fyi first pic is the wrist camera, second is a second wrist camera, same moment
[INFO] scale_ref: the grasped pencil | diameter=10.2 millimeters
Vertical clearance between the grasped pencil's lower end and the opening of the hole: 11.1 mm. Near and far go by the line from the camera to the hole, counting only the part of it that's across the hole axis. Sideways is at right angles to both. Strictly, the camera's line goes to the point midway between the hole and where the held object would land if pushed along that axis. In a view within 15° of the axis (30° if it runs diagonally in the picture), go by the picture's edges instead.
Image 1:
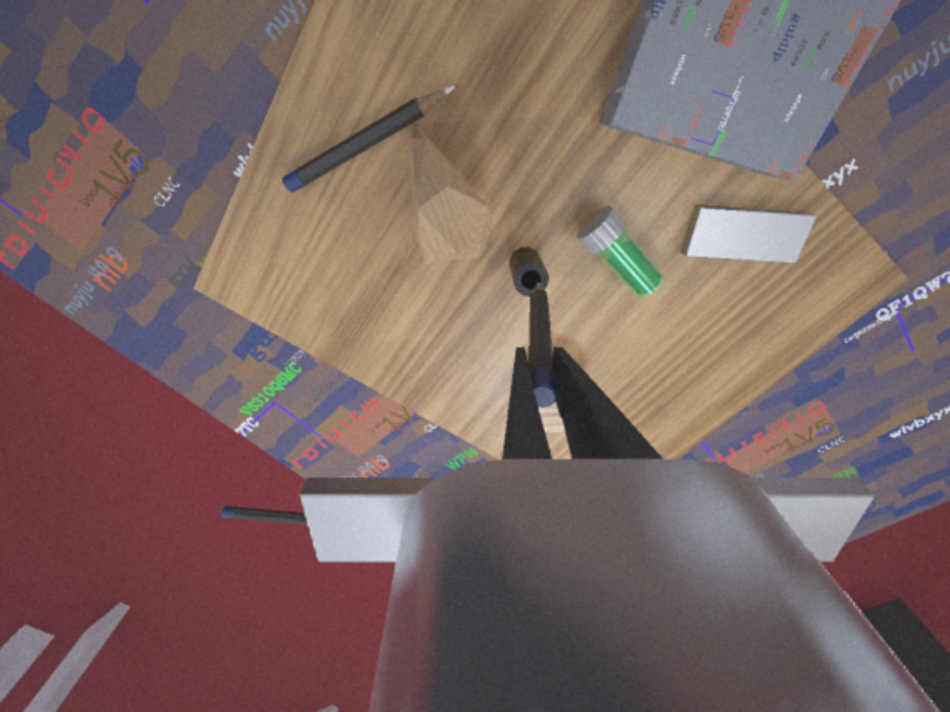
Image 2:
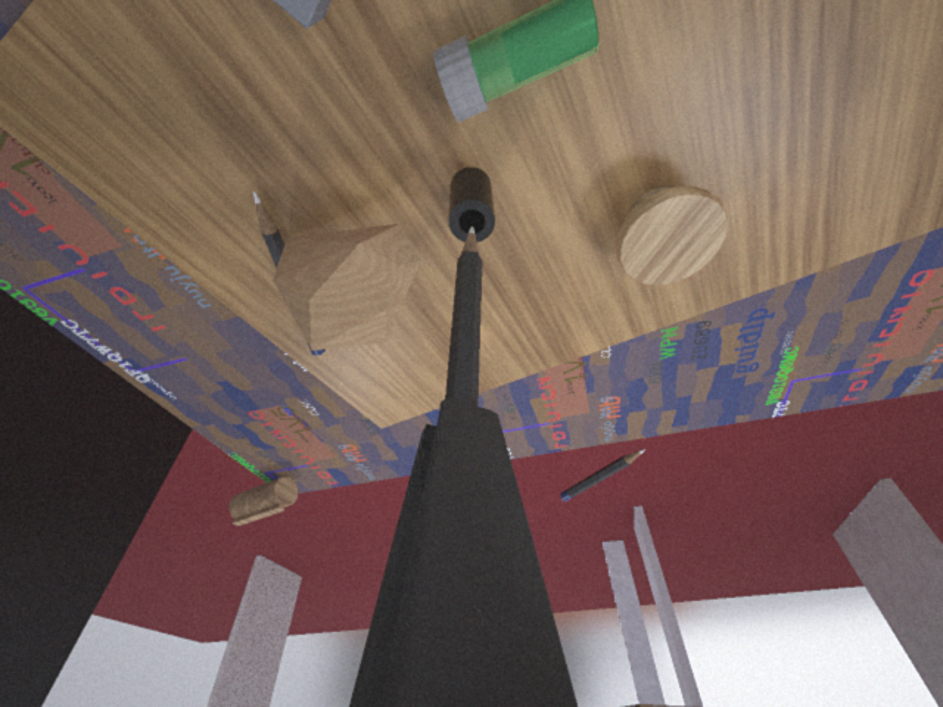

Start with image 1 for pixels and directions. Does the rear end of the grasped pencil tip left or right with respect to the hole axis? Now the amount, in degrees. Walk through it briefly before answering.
Leading end at (538, 283)
50 mm back along its center line: (539, 319)
If it were straight, that would be at (552, 319)
The difference has a component of 12.1 px left
At about 2.15 px/mm, that's 12.1 / 2.15 = 5.6 mm
Its rear end leans asin(5.6 / 50) = 6° that way, so its leading end points right
=> 6 deg left
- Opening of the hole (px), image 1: (531, 280)
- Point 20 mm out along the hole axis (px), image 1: (535, 291)
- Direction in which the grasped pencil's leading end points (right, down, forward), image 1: [0.12, -0.48, 0.87]
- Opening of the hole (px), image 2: (471, 222)
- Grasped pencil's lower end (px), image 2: (472, 227)
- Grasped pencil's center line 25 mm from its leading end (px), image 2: (469, 265)
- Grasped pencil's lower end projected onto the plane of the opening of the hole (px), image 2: (471, 215)
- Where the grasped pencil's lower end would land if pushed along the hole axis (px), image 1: (536, 277)
